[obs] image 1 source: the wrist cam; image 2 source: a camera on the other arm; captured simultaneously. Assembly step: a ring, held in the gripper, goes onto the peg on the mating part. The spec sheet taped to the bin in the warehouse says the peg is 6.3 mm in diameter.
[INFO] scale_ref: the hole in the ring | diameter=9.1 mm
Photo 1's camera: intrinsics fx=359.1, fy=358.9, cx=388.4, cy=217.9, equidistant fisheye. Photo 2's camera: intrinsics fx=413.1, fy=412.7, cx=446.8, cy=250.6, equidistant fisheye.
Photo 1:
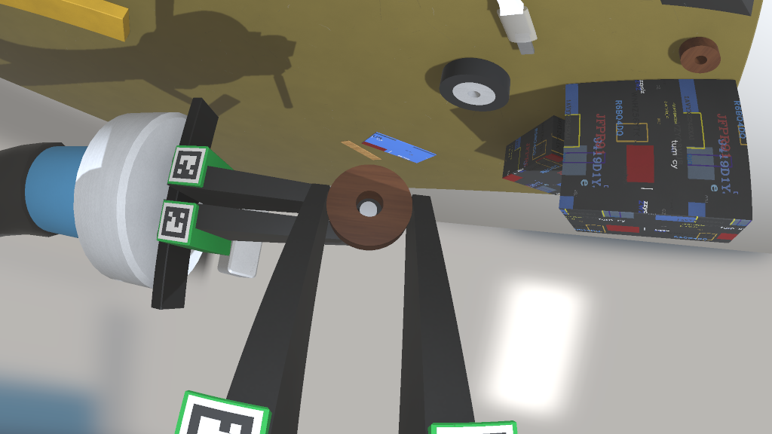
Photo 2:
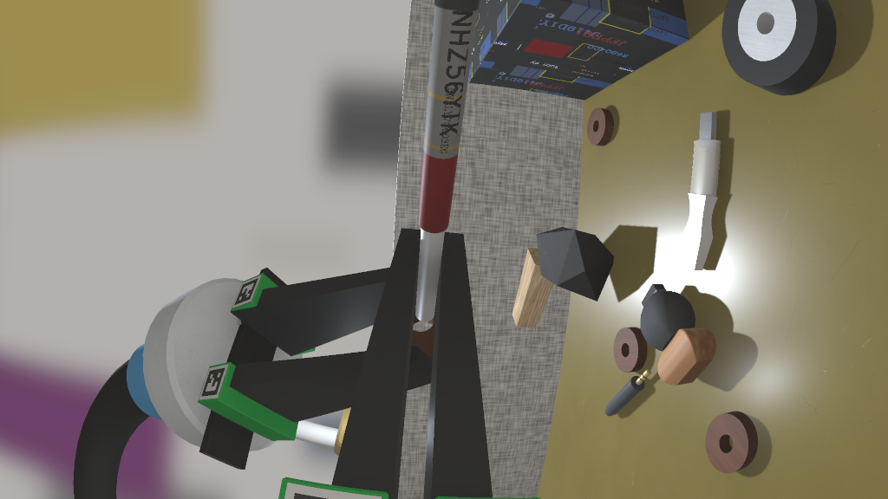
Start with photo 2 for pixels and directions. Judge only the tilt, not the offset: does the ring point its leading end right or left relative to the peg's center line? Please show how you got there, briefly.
Leading end at x=420, y=320
10 mm back along its center line: x=423, y=335
If it were straight, that would be at x=419, y=335
The difference has a component of 3.3 px right
At about 2.78 px/mm, that's 3.3 / 2.78 = 1.2 mm
Its back end leans asin(1.2 / 10) = 7° that way, so its leading end points left
Answer: Left
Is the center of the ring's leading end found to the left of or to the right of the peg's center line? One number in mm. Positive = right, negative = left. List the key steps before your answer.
Leading end at x=420, y=320, peg at x=424, y=314
Gap along the axis ≈ 4.3 mm
Pushed straight on, it lands at x=421, y=313
Its miss has a component of 3.4 px left
Scale that way ≈ 3.01 px/mm
Offset = 3.4 / 3.01 = 1.1 mm
Answer: -1.1
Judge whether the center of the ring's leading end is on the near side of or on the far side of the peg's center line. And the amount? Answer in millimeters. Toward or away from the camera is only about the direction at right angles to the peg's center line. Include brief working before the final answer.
Photo 2: leading end at x=420, y=320, peg at x=424, y=314
Photo 1: leading end at x=368, y=210, peg at x=368, y=209
Let g be the gap along the axis, d the offset away from photo 2's camera, and s the offset to the right in photo 2
s ≈ -1.1 mm
In photo 2 it looks 2.3 mm out along the axis: 0.57 g - 0.82 d - 0.01 s = 2.3
In photo 1 it looks 0.2 mm across the axis (right is positive): 1.0 d - 0.01 s = 0.2
Solving: g = 4.3 mm, d = 0.2 mm
Answer: 0.2 mm to the far side
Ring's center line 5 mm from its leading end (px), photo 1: x=369, y=205
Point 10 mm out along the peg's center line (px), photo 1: x=369, y=203
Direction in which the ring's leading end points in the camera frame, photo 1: [-0.09, 0.30, 0.95]
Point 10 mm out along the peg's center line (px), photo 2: x=423, y=329
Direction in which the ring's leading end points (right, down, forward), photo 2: [-0.02, -0.69, -0.73]
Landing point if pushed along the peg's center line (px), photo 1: x=368, y=213
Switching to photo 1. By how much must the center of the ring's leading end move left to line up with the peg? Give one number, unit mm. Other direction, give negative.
0.1
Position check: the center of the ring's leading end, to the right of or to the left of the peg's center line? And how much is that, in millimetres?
0.1 mm right
